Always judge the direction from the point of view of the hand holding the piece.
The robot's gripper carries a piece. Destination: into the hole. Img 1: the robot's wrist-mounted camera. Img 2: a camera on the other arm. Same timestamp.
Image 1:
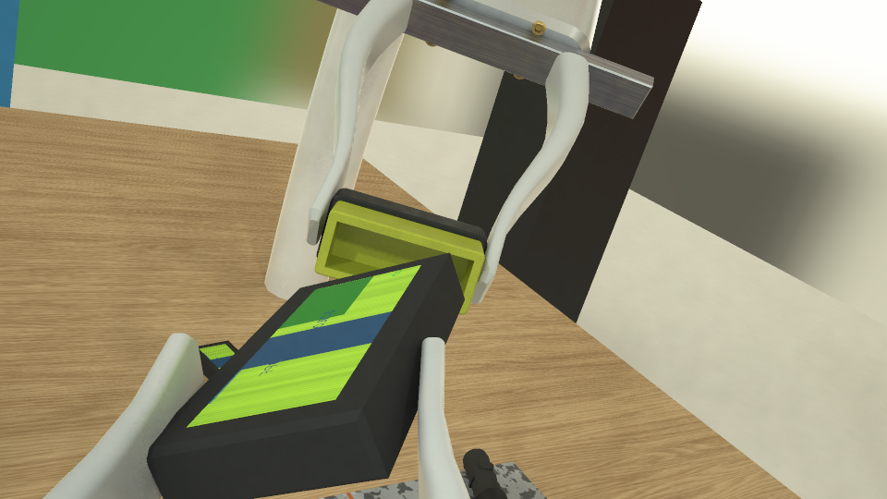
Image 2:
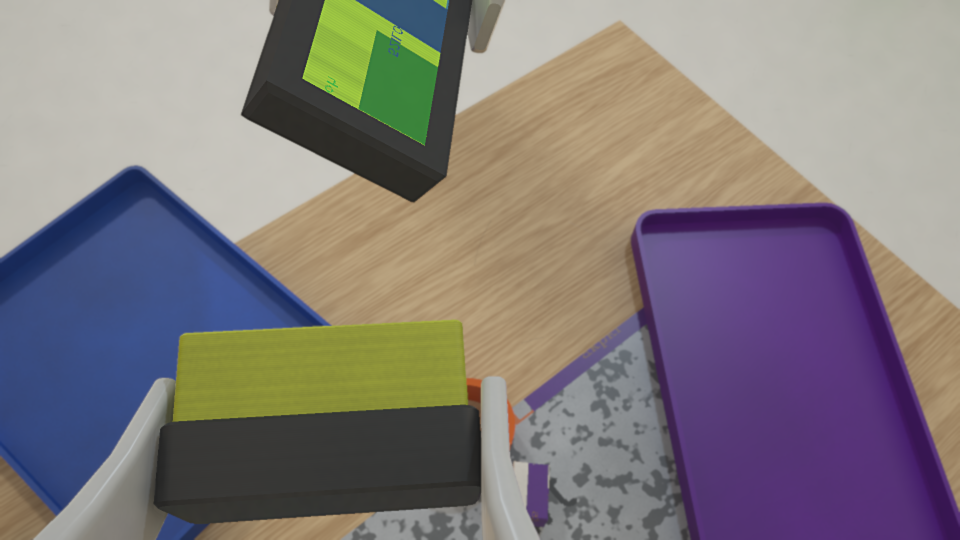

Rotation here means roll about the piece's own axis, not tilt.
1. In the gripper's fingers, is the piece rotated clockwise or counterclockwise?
Counterclockwise
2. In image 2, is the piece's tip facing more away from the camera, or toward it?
Toward
